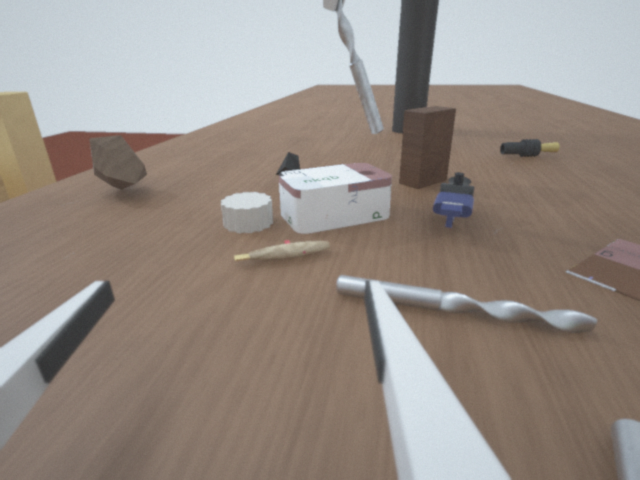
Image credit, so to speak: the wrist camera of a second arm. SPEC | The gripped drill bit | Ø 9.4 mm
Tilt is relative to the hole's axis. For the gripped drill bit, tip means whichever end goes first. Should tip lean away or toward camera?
toward
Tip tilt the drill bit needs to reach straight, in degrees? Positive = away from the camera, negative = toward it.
-4.0°
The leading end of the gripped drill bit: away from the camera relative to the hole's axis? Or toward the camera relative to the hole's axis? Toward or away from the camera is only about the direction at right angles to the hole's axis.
Away
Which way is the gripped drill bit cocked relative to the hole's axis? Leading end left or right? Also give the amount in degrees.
Right, 20.3 deg
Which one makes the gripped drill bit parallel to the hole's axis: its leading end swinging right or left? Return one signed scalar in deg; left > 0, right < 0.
20.3
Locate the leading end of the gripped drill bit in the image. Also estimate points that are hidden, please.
(377, 131)
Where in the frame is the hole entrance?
(367, 172)
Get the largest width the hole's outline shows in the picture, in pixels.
17 px
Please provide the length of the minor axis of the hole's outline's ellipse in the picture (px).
5 px
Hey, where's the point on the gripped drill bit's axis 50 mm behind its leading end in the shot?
(354, 60)
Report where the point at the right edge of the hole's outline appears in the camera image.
(375, 172)
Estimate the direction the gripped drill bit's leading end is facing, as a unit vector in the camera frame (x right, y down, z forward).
[0.36, 0.83, 0.42]
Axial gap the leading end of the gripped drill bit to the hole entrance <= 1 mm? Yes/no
No
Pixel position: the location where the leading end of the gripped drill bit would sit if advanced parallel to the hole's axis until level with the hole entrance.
(375, 168)
